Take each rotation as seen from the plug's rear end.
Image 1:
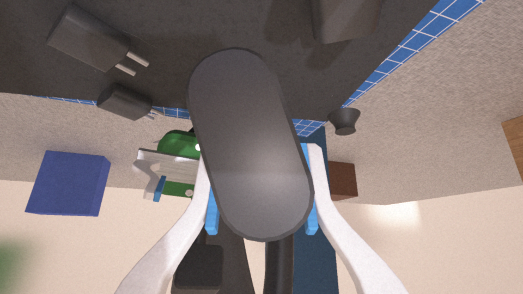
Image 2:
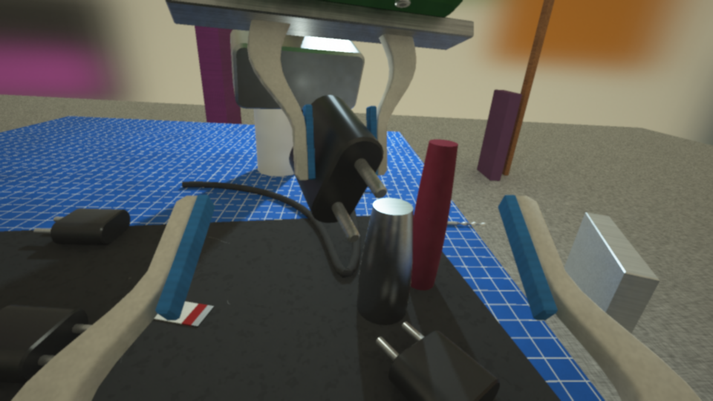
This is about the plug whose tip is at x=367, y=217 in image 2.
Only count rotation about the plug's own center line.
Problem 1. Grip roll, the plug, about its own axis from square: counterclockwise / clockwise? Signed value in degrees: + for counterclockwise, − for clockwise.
18

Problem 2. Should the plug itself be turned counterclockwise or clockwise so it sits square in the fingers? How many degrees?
clockwise, 18°

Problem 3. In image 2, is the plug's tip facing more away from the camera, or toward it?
toward
